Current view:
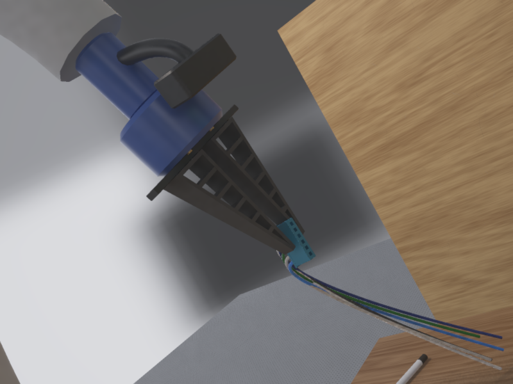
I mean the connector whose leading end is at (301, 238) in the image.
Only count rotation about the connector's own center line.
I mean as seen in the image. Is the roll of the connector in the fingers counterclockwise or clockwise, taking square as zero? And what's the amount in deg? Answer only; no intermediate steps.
Clockwise, 18 degrees
